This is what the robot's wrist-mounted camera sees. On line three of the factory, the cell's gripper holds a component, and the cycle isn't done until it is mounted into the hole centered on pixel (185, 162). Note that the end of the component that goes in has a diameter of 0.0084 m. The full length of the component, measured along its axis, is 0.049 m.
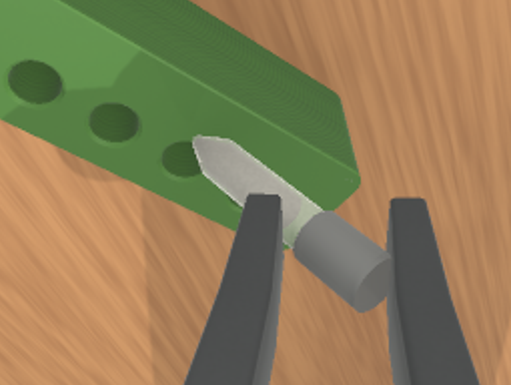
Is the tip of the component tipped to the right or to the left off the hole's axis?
left
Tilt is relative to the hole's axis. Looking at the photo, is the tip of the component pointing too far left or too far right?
It's pointing too far left.
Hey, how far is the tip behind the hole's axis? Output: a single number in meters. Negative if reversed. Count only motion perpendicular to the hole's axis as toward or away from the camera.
-0.0076
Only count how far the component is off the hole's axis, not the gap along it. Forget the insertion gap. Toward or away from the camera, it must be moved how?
Away from the camera
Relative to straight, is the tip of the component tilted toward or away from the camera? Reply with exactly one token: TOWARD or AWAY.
AWAY
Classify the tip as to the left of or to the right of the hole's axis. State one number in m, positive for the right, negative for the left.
0.0022
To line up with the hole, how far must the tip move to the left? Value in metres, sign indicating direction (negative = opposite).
0.0022
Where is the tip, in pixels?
[196, 140]
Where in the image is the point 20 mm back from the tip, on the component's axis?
[259, 191]
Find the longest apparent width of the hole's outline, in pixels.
47
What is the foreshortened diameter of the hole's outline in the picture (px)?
36
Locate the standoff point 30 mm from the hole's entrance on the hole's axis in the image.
[182, 274]
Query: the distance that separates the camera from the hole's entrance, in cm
14.9 cm
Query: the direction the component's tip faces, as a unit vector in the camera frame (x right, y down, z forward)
[-0.63, -0.47, 0.62]
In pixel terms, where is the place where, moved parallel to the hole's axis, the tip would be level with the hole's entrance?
[196, 133]
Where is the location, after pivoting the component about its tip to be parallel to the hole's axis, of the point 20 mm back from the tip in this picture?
[195, 212]
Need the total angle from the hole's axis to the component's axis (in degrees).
35.0
